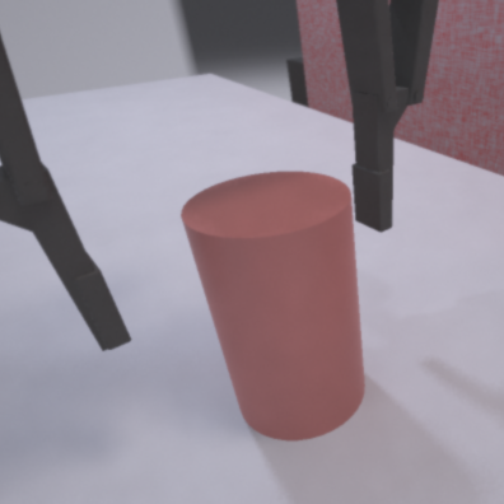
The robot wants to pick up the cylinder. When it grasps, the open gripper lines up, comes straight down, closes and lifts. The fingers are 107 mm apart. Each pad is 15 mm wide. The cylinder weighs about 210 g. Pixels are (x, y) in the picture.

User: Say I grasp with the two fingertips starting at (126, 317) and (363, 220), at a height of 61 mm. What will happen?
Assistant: It's held firmly, and lifts cleanly.
